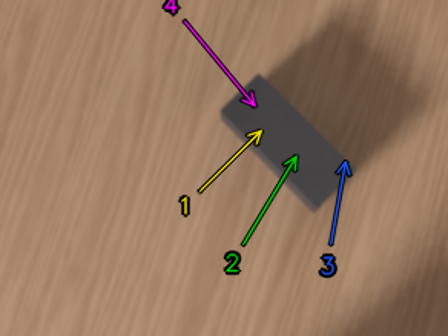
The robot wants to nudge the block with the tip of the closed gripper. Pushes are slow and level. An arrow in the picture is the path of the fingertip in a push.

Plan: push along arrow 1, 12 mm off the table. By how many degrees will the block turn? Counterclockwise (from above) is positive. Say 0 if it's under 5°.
-25
